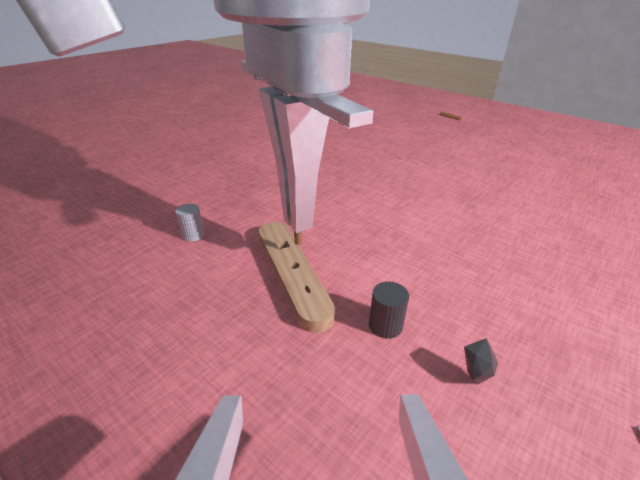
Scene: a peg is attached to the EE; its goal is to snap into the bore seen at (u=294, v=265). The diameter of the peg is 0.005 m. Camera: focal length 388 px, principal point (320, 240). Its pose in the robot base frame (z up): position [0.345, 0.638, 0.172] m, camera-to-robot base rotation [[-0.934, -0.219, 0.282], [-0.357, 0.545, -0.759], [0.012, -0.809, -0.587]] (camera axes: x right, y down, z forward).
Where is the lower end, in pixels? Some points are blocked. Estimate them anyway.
(298, 242)

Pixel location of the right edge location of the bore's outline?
(299, 265)

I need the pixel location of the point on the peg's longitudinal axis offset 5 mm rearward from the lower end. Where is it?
(298, 236)

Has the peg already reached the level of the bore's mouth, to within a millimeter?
no

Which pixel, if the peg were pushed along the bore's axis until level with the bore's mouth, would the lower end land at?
(298, 254)

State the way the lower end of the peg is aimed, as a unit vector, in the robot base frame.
[0.00, 0.00, -1.00]

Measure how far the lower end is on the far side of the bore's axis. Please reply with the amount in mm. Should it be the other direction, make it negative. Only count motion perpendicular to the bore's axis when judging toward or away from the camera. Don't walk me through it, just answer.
11.9

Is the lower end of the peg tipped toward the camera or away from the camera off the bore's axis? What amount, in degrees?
Can't tell exactly from this view: probably between 10 degrees toward and 22 degrees away. I'd look again from closer, or from another side.

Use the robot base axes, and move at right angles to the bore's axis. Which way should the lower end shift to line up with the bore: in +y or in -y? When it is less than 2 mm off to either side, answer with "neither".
+y

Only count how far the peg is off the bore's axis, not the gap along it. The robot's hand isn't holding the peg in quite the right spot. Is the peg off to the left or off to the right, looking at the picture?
It's off to the right.

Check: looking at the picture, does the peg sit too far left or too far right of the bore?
Too far right

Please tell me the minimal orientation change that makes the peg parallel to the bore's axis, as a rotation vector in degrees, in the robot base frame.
[0, 0, 0]

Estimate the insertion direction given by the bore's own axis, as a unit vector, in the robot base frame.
[0.00, 0.00, -1.00]
